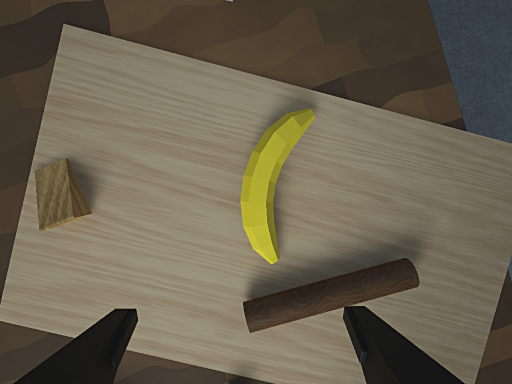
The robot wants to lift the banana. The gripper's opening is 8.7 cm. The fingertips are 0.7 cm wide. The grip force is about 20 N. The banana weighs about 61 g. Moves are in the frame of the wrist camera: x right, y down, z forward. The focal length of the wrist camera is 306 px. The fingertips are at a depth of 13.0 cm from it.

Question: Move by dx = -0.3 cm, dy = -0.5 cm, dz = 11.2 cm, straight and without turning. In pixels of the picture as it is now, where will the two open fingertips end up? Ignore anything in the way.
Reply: (188, 250) and (298, 250)

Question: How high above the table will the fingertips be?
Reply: 4.4 cm

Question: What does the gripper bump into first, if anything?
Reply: Nothing

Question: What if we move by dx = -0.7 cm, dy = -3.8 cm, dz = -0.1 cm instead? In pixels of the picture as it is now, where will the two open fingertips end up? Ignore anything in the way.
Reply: (121, 224) and (328, 223)

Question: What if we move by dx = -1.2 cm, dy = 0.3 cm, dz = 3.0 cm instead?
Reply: (137, 296) and (304, 294)

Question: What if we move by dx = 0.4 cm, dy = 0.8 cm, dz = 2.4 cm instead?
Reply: (164, 309) and (336, 307)
